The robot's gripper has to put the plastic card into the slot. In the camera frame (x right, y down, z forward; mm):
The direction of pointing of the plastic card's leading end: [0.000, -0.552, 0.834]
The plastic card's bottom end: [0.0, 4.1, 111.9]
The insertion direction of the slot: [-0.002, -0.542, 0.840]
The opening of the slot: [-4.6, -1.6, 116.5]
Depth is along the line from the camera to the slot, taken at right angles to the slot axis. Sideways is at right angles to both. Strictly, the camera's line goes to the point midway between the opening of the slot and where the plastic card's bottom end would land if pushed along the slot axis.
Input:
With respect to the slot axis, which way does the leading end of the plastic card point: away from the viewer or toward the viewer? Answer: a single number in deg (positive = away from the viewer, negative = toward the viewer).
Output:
-0.7
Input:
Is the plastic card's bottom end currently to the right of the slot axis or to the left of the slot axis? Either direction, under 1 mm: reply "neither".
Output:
right
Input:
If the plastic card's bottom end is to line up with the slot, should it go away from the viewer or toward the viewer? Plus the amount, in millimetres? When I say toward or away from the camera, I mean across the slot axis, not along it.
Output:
2 mm toward
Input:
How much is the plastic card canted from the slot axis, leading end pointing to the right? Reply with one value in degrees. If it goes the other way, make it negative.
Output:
0.1
